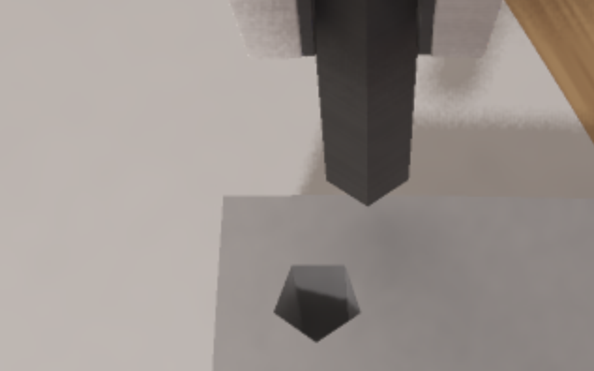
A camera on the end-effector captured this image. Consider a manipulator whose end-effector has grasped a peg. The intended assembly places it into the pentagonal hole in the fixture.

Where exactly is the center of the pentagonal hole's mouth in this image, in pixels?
[317, 299]
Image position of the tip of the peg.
[367, 169]
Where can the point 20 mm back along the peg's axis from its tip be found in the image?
[366, 81]
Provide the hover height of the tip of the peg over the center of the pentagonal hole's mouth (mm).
10.7
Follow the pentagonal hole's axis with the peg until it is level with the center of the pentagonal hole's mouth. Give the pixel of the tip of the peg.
[367, 207]
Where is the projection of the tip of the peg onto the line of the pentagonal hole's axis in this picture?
[313, 266]
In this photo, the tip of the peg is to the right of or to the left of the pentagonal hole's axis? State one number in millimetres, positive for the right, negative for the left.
7.4
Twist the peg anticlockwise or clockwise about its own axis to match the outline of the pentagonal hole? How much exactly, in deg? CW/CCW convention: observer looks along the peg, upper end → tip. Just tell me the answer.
1 deg clockwise
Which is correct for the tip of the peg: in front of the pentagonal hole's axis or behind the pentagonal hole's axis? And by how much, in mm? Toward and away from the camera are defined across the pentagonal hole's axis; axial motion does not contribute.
12.8 mm behind
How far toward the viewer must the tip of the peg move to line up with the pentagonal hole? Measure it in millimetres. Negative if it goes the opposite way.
12.8
